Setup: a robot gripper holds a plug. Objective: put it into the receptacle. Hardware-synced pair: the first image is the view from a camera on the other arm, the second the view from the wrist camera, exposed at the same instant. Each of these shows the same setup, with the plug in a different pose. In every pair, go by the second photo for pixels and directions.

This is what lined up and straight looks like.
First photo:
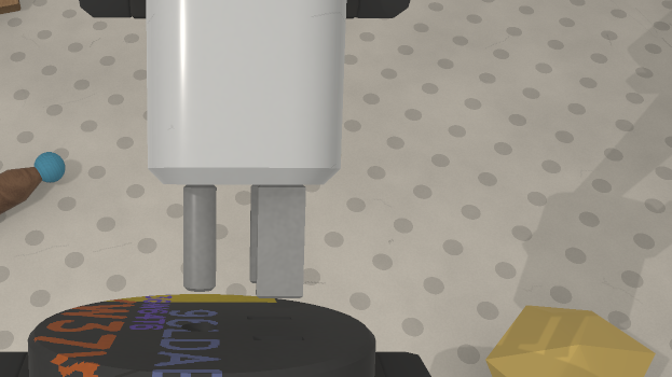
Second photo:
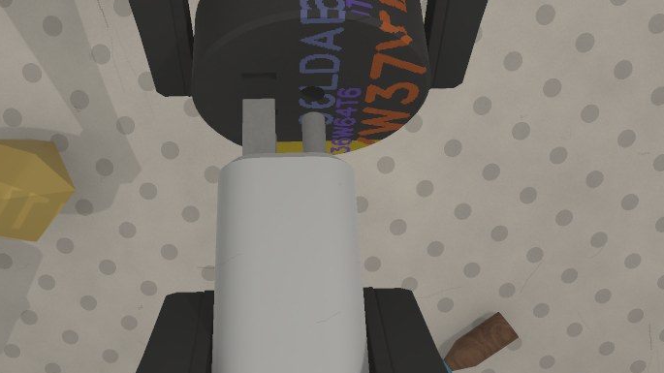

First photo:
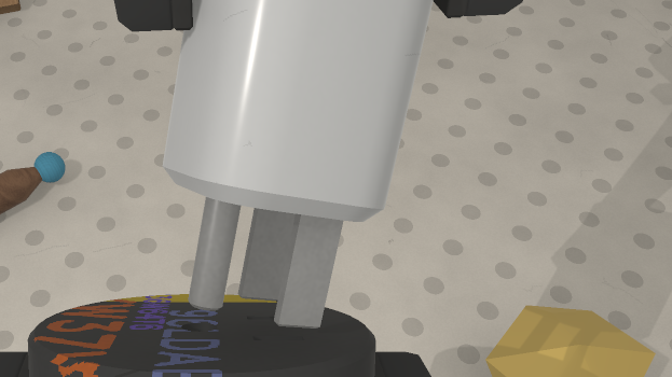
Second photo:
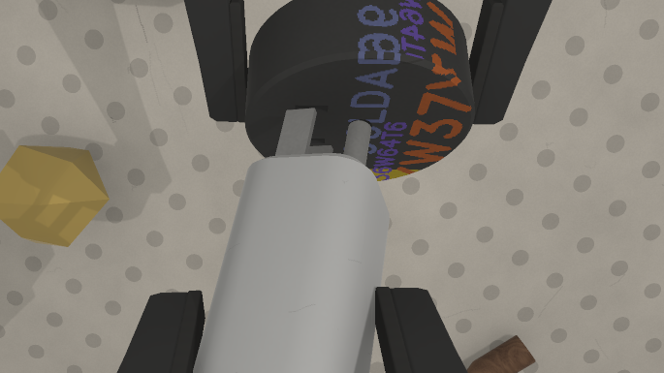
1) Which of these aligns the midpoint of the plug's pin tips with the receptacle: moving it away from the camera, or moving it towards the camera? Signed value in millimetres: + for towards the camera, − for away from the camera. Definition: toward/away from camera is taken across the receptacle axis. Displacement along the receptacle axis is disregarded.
-4.8

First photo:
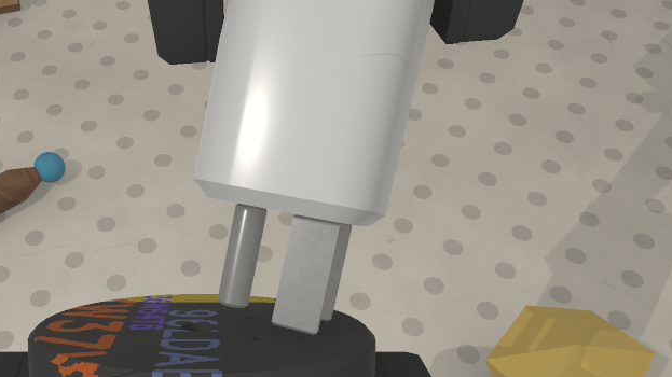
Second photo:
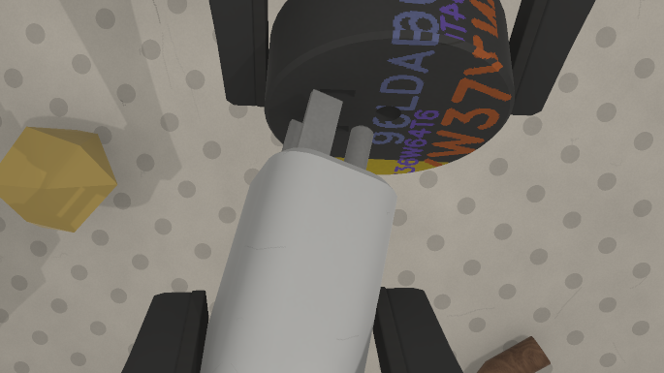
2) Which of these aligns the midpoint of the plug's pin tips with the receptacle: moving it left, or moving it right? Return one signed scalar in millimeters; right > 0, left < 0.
4.5

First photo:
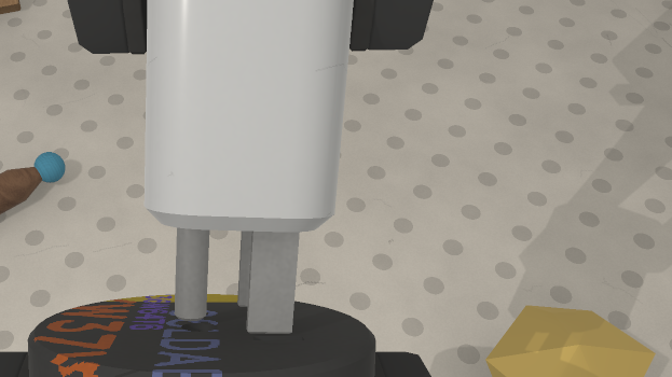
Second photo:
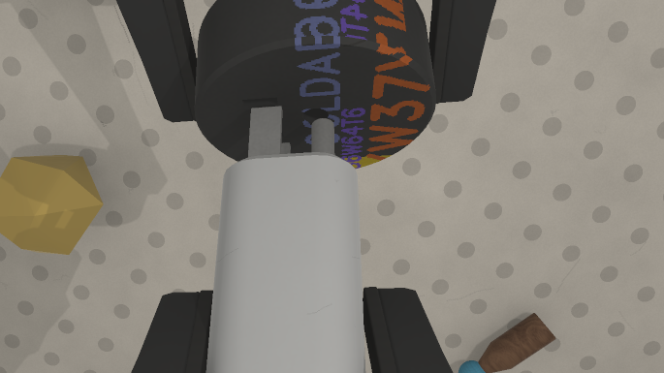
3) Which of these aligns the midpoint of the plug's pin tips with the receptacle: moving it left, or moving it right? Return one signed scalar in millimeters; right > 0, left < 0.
-1.5
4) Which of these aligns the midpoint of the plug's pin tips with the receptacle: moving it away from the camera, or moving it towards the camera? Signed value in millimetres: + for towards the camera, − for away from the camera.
1.5

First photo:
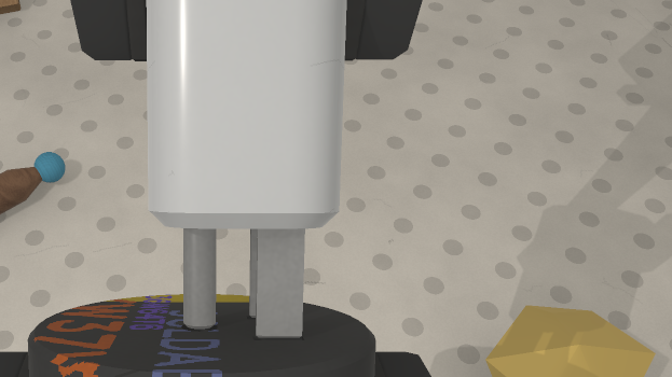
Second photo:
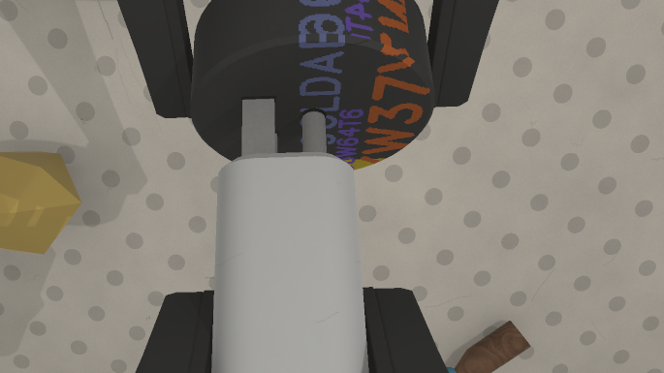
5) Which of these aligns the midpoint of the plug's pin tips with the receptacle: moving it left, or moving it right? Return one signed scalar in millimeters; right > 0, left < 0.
0.0
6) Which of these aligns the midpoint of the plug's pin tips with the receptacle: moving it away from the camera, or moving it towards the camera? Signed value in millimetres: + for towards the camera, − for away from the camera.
0.0

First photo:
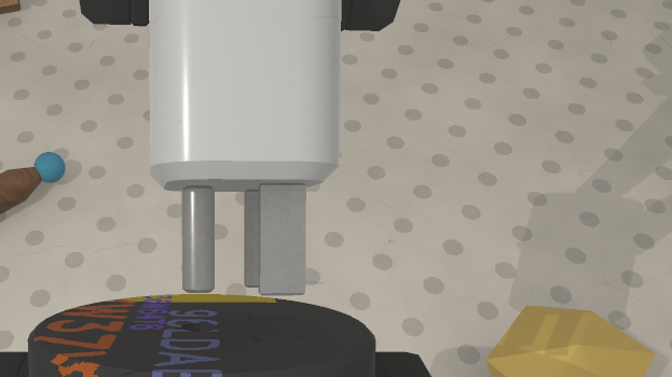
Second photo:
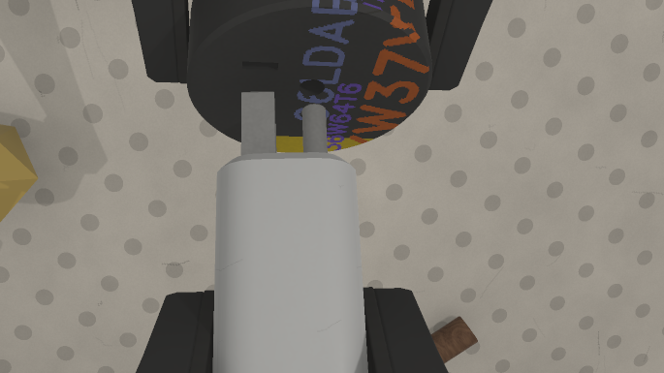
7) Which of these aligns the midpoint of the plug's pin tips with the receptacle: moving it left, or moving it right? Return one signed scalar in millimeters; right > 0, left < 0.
-0.2
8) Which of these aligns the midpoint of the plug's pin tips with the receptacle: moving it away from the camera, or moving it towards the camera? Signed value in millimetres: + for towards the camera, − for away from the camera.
0.0
